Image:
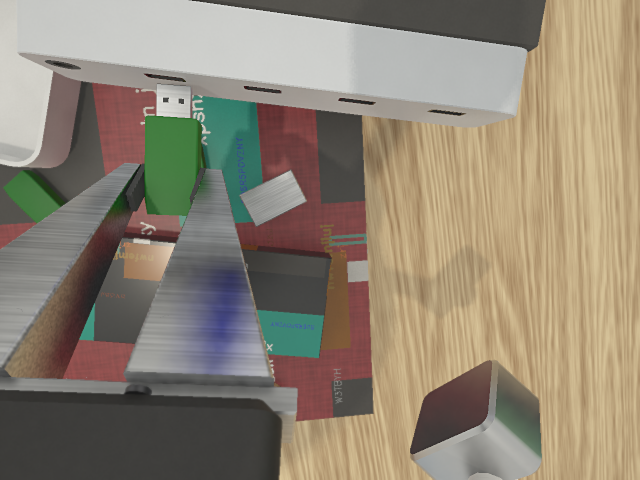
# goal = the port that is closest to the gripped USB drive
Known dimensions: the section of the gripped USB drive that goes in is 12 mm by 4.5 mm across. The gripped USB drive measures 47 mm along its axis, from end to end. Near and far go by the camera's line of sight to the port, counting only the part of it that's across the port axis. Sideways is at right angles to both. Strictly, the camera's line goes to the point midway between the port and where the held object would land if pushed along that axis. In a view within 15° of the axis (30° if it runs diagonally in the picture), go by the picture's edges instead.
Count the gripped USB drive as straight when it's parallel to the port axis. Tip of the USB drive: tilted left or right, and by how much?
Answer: Left by 1.7°
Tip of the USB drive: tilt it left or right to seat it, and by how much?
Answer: Right by 1.7°
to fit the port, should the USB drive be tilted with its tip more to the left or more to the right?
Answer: right
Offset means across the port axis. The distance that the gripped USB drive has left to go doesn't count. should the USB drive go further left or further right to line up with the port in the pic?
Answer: further left
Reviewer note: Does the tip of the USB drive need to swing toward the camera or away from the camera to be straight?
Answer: The tip needs to swing 6.0° toward the camera.
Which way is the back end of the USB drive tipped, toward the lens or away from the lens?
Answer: Toward the lens
